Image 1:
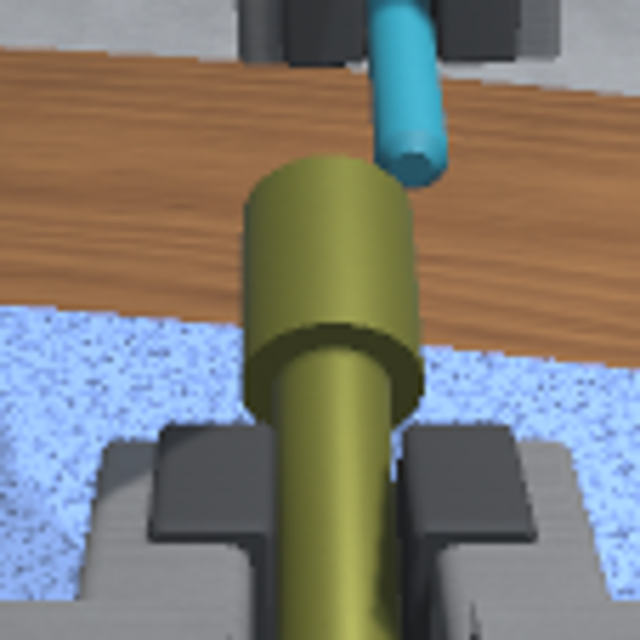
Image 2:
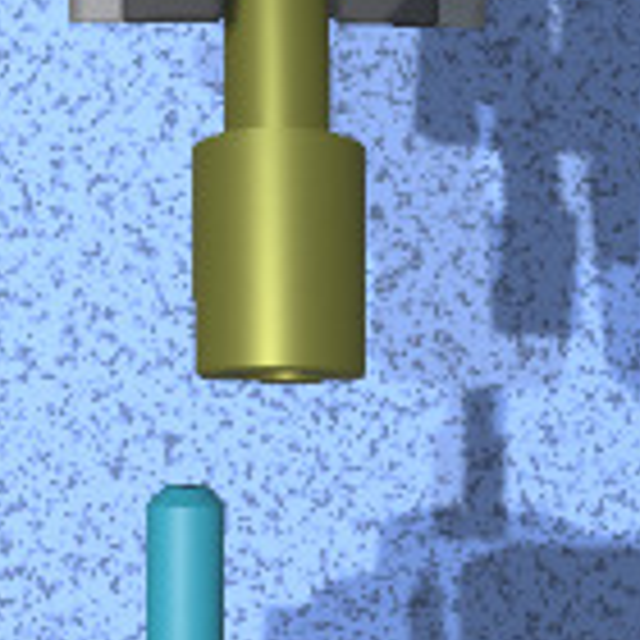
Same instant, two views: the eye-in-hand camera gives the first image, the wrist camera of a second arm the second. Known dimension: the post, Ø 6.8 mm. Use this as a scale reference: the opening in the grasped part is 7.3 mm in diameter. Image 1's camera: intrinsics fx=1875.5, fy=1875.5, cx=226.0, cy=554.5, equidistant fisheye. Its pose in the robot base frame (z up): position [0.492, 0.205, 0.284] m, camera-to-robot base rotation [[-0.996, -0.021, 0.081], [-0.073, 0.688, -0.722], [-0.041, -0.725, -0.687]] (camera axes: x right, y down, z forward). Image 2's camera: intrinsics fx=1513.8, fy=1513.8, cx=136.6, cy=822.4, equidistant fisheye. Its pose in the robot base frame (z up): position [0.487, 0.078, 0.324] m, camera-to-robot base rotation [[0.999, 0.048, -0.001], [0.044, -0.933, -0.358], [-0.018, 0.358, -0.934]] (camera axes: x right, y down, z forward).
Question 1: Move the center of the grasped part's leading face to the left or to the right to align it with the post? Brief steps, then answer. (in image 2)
Leading end at (280, 376), post at (186, 485)
Gap along the axis ≈ 9.6 mm
Pushed straight on, it lands at (278, 488)
Its miss has a component of 92.4 px to the right
Scale that way ≈ 11.68 px/mm
Offset = 92.4 / 11.68 = 7.9 mm
Answer: left

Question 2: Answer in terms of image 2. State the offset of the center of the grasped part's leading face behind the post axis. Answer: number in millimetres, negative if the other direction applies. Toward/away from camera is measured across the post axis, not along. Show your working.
Image 2: leading end at (280, 376), post at (186, 485)
Image 1: leading end at (327, 217), post at (412, 168)
Let g be the gap along the axis, d the offset away from image 2's camera, and s the offset to the right in image 2
s ≈ 7.9 mm
In image 2 it looks 9.4 mm out along the axis: 1.0 g + 0.1 d = 9.4
In image 1 it looks 3.6 mm out along the axis: 0.57 g + 0.82 d - 0.11 s = 3.6
Solving: g = 9.5 mm, d = -1.2 mm
Answer: -1.2
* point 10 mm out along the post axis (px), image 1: (418, 234)
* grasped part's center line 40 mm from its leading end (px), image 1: (337, 592)
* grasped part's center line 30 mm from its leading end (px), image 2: (277, 39)
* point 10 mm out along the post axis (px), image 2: (186, 370)
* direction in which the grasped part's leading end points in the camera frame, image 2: [0.00, 0.98, 0.21]
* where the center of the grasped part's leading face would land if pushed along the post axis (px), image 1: (325, 155)
